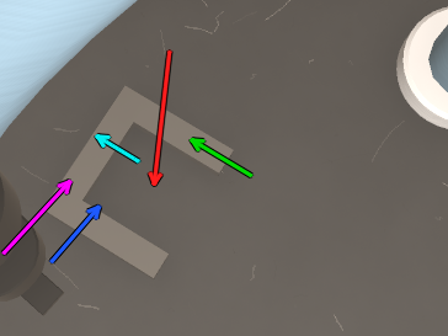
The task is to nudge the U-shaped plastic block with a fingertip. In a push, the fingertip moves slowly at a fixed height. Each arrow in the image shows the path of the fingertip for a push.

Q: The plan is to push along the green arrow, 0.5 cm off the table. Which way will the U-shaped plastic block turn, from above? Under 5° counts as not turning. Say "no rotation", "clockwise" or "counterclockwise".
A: counterclockwise

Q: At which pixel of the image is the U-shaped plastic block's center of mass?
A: (127, 174)

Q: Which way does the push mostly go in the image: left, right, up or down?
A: left

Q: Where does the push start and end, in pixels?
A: From (250, 175) to (192, 140)
